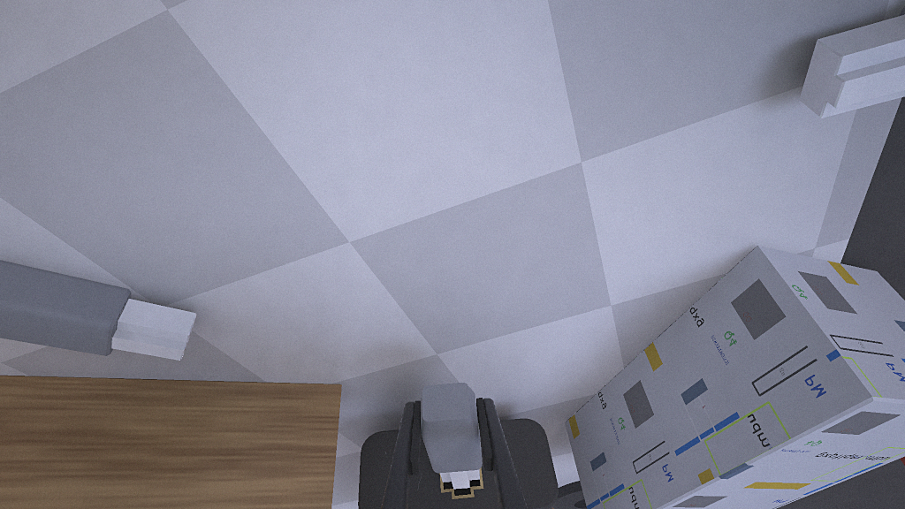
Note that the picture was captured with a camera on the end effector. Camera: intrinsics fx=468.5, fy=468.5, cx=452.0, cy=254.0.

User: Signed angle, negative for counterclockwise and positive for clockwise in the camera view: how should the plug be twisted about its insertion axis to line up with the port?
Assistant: -2°

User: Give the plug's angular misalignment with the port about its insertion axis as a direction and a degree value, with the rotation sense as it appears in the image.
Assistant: clockwise 2 deg

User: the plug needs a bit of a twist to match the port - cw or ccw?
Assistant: ccw

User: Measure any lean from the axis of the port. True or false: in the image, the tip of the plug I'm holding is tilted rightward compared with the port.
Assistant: True
